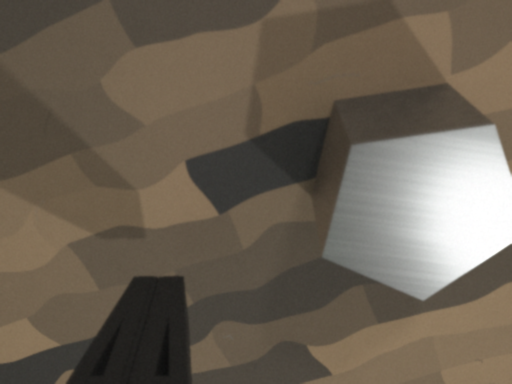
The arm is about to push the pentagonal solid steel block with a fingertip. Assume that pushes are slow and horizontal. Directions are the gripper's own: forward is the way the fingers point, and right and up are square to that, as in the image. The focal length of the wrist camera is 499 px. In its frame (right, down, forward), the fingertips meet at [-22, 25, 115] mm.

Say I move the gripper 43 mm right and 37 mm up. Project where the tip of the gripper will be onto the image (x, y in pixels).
[364, 145]

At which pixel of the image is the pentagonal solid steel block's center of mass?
[406, 186]

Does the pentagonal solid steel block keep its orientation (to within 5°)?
No
